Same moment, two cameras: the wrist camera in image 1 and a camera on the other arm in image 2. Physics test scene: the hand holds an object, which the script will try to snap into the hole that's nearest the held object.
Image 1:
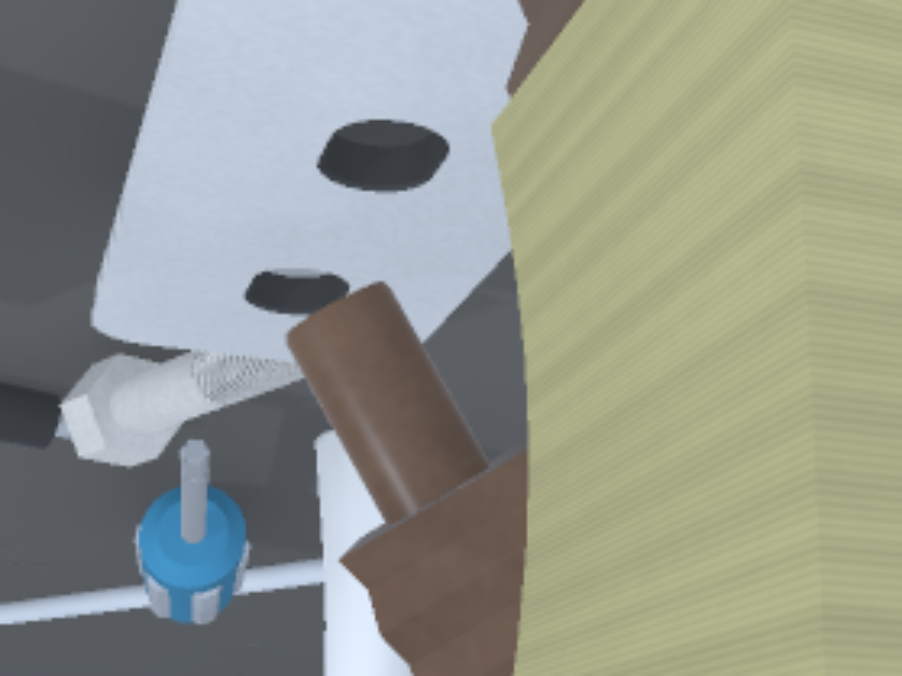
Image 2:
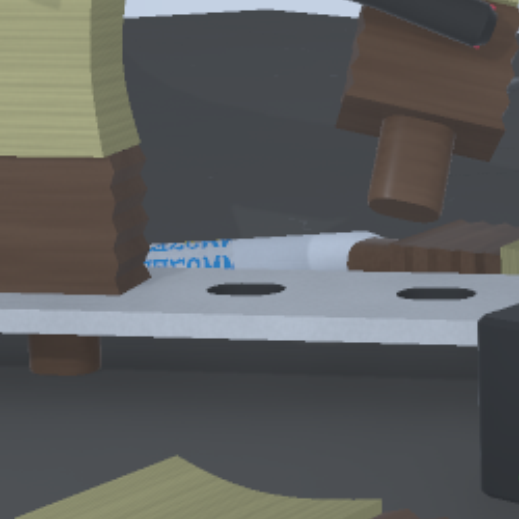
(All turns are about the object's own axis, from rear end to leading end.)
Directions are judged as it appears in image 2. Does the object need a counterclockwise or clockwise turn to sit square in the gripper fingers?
clockwise

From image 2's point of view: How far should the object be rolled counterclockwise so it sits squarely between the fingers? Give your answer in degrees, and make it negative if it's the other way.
-7

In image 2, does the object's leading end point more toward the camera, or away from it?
toward
